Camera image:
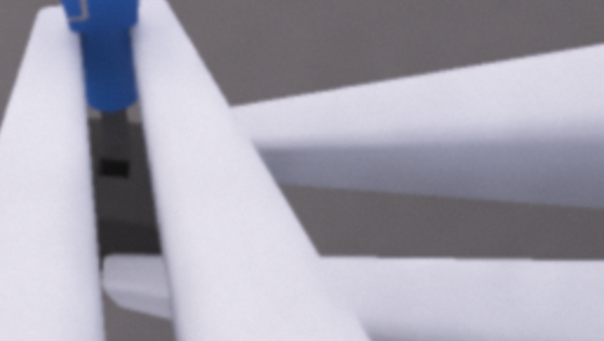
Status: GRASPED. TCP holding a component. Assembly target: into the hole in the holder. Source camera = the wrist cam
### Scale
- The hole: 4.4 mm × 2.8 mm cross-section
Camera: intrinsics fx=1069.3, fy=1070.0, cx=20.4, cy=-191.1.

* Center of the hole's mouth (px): [114, 167]
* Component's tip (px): [116, 138]
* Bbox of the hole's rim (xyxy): [98, 157, 130, 178]
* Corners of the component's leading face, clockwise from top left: [103, 133], [128, 130], [130, 144], [104, 146]
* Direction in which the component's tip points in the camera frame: [0.12, 0.74, 0.66]

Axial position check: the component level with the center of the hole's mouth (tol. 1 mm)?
Yes
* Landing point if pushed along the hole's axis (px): [116, 139]
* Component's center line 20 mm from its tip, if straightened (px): [106, 67]

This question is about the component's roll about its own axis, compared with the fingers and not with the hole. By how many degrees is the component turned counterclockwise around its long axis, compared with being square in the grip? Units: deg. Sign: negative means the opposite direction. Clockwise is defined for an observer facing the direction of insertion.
0

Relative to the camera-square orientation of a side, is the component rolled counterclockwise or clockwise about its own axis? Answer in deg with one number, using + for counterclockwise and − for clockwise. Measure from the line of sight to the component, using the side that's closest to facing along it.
0

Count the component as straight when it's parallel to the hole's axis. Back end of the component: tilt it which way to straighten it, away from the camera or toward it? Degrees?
Toward the camera, 3°

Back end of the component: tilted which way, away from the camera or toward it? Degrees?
Away from the camera, 3°

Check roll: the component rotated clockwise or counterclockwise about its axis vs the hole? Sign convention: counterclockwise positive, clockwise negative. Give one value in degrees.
13

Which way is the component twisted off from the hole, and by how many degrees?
Counterclockwise, 13°

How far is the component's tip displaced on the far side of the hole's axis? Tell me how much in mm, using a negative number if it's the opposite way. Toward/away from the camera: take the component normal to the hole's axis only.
4.5

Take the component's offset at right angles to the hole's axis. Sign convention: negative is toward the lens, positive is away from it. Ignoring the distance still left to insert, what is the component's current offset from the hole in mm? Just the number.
4.5
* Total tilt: 3 degrees
